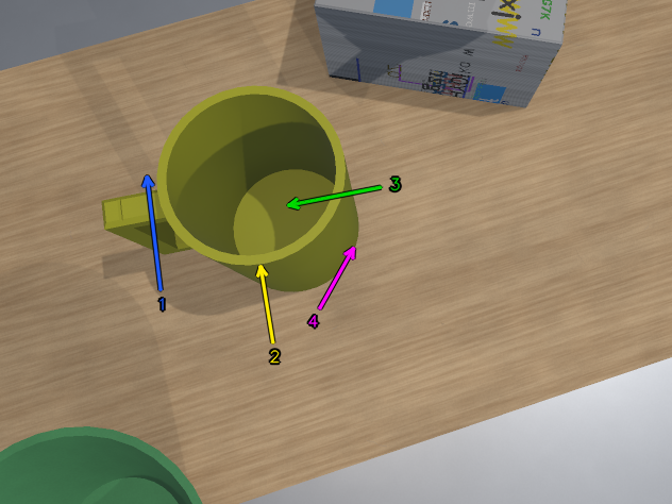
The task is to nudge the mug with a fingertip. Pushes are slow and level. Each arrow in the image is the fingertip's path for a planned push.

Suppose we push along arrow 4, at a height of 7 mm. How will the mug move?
It slides, and turns counterclockwise by about 15° (seen from above).
